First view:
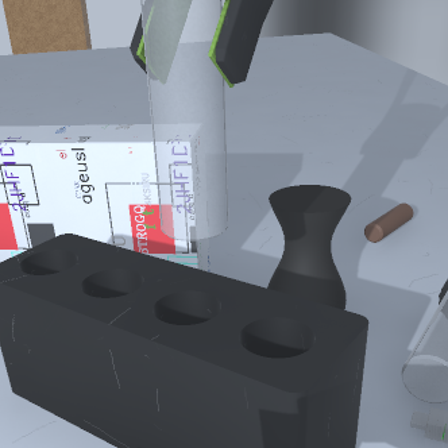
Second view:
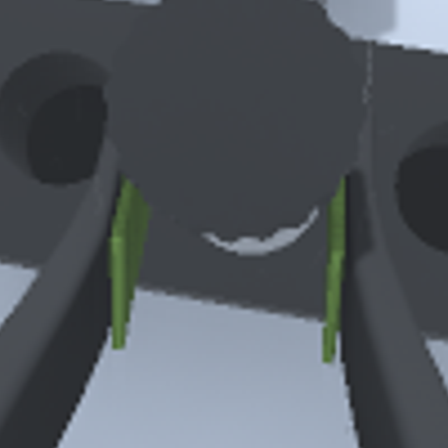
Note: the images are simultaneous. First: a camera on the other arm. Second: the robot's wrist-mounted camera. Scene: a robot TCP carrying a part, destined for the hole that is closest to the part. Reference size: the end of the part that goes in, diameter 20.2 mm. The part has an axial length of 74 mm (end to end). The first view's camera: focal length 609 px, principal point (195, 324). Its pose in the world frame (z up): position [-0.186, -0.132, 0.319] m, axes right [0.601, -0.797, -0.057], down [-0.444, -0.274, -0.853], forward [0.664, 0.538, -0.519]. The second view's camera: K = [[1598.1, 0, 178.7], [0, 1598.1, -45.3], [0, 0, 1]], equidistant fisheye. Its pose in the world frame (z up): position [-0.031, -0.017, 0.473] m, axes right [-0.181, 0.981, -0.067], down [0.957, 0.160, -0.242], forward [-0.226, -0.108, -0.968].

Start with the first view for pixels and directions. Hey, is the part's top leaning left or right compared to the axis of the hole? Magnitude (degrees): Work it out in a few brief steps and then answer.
Tip at (195, 229)
50 mm back along its center line: (184, 46)
If it were straight, that would be at (184, 46)
The difference has a component of 0.0 px right
At about 3.91 px/mm, that's 0.0 / 3.91 = 0.0 mm
Its top leans asin(0.0 / 50) = 0° that way
Answer: 0 degrees
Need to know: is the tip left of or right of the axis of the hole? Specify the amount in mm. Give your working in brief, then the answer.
Tip at (195, 229), hole at (187, 307)
Gap along the axis ≈ 23.4 mm
Pushed straight in, it lands at (199, 297)
Its miss has a component of 12.8 px right
Scale that way ≈ 3.18 px/mm
Offset = 12.8 / 3.18 = 4.0 mm
Answer: right, 4.0 mm
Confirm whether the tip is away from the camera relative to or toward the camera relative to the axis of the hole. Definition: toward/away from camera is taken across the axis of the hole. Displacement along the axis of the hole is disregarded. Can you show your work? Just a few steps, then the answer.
Tip at (195, 229), hole at (187, 307)
Gap along the axis ≈ 23.4 mm
Pushed straight in, it lands at (199, 297)
Its miss has a component of 8.9 px away from the camera
Scale that way ≈ 1.55 px/mm
Offset = 8.9 / 1.55 = 5.7 mm
Answer: away
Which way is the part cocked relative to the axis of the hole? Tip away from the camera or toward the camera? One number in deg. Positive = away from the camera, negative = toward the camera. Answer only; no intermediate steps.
0
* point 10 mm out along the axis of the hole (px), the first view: (185, 278)
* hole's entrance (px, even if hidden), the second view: (260, 153)
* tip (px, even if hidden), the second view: (252, 182)
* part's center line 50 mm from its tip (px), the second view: (242, 136)
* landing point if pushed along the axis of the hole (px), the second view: (255, 197)
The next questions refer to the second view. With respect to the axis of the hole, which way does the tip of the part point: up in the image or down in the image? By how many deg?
0 degrees
